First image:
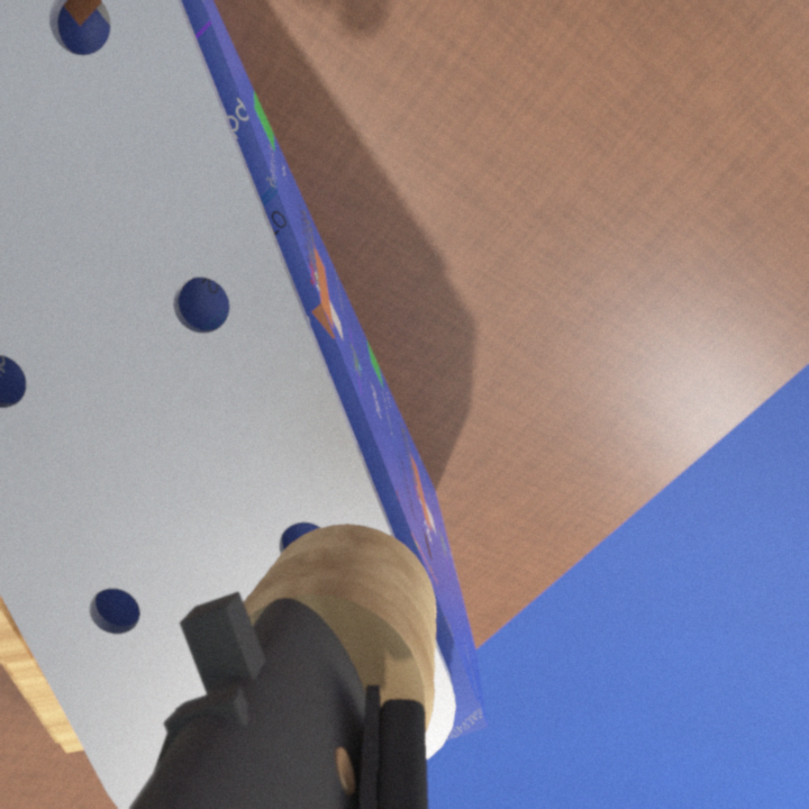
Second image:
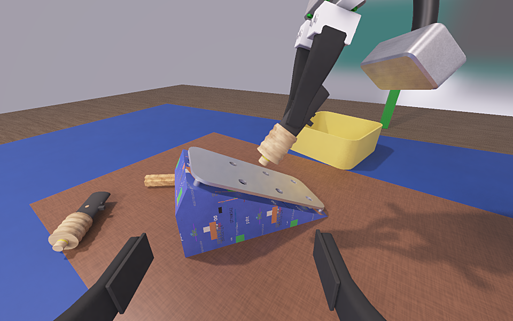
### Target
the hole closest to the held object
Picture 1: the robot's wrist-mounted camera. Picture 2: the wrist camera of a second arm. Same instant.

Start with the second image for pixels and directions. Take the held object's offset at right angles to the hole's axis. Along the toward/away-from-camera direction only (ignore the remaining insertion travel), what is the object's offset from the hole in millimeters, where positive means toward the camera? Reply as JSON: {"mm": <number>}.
{"mm": 10}
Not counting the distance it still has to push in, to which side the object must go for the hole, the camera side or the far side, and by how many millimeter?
To the far side, 10 mm.
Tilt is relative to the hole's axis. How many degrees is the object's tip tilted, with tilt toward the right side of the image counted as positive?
-10°
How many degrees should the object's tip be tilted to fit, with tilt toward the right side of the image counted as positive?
10°
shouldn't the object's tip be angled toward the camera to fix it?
no
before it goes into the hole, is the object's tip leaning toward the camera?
yes
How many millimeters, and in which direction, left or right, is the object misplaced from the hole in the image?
8 mm, right
